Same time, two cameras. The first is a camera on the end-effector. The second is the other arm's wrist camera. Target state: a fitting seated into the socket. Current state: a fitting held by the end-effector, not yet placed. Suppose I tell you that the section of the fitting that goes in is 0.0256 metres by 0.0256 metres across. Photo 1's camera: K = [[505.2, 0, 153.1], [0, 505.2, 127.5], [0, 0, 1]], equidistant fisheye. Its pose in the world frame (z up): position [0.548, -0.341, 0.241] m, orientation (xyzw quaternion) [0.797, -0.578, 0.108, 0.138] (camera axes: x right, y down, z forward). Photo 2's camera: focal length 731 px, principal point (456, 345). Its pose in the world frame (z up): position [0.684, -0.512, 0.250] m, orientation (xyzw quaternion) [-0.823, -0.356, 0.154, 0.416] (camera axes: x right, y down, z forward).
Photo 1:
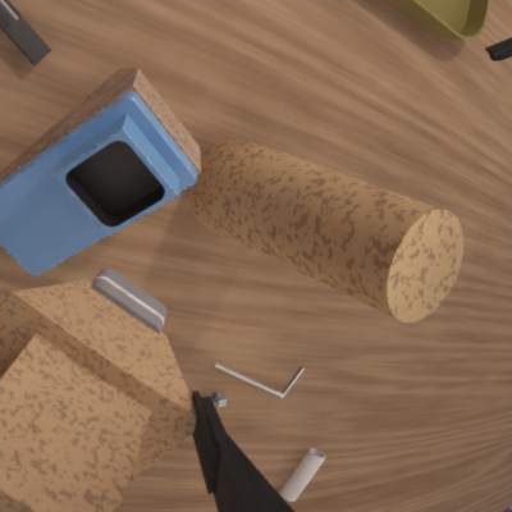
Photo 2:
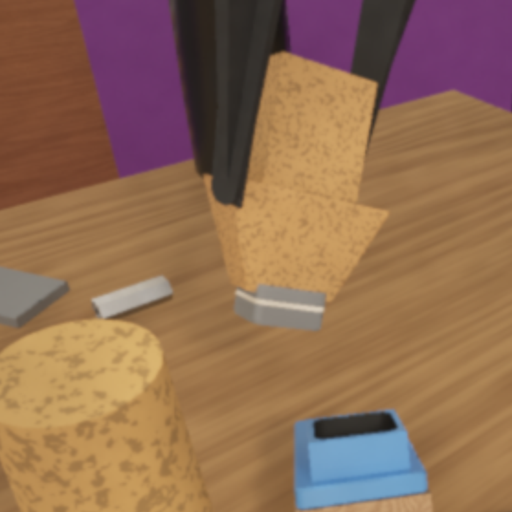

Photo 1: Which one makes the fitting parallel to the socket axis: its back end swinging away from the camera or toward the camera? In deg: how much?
away, 11 deg
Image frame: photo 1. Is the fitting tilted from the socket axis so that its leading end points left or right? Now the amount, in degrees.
right, 11 deg
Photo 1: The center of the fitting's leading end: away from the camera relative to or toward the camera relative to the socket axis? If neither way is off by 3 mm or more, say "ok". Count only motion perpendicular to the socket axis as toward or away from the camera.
away
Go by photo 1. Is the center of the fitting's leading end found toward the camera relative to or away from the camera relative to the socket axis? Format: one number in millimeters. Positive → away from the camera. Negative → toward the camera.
24.3
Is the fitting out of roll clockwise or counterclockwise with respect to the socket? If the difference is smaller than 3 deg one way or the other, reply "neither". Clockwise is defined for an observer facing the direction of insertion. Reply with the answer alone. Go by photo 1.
counterclockwise
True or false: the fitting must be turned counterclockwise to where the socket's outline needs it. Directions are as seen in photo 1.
False
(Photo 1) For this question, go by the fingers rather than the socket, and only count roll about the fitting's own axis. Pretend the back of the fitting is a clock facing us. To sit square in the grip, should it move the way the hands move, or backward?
It should move backward, 30°.
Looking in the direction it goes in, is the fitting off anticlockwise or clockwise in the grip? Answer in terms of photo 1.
clockwise
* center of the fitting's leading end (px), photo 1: (118, 311)
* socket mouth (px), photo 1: (114, 186)
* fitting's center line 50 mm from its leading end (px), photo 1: (66, 408)
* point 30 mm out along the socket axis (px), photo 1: (102, 233)
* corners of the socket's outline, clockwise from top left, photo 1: (60, 176), (121, 135), (170, 194), (109, 231)
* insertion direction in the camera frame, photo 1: [0.06, -0.40, 0.92]
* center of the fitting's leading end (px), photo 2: (276, 321)
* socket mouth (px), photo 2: (354, 424)
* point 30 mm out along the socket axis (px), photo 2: (346, 343)
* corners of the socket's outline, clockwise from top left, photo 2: (312, 419), (389, 410), (400, 430), (314, 440)
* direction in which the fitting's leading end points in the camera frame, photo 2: [-0.19, 0.97, 0.12]
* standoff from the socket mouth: 38.7 mm
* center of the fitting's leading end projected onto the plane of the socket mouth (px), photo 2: (287, 424)
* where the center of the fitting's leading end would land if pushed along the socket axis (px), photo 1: (130, 243)
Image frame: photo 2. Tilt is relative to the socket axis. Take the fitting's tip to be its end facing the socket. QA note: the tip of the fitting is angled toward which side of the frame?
Left
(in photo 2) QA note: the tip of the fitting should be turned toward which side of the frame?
Right
